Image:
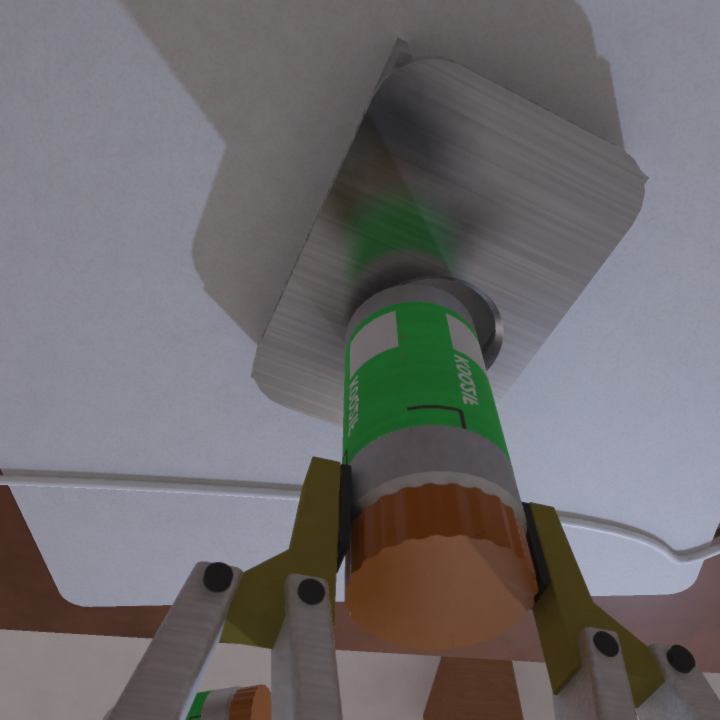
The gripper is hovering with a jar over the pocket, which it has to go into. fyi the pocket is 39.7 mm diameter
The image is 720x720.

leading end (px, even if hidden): (409, 337)
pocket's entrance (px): (431, 339)
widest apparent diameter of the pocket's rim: 131 px
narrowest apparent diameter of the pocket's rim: 108 px
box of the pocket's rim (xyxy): [366, 281, 496, 390]
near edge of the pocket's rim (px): (424, 282)
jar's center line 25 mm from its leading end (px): (415, 389)
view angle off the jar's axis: 34°
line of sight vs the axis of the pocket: 34°
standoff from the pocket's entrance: 3.8 mm
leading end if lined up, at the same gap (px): (432, 346)
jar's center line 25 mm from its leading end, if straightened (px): (415, 388)
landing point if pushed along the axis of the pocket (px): (408, 330)
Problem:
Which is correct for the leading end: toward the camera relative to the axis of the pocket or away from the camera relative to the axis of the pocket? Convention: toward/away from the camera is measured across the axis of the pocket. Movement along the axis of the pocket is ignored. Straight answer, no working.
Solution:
toward
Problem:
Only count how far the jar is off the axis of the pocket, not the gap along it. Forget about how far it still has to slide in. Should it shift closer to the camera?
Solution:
No
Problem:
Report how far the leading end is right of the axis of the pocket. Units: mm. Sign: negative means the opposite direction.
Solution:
-6.3
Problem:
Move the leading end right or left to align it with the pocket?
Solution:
right
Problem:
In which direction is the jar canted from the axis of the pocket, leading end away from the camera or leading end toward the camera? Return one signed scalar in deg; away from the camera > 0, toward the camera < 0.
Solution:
-1
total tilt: 1°
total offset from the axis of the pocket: 7.7 mm
